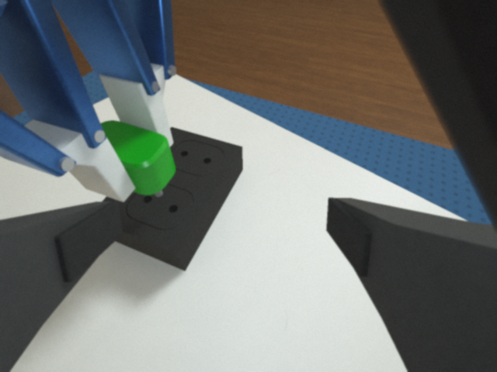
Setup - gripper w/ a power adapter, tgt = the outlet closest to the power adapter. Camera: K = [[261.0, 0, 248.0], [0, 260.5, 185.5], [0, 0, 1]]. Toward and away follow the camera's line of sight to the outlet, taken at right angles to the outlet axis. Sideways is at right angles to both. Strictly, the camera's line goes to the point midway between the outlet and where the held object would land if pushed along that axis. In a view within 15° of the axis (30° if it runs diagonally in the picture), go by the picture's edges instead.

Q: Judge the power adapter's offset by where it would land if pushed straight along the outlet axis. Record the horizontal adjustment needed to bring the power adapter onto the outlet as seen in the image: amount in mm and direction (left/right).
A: 4.2 mm right
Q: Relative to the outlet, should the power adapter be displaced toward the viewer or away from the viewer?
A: Toward the viewer
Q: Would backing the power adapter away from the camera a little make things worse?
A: Yes
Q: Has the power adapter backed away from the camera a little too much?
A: Yes
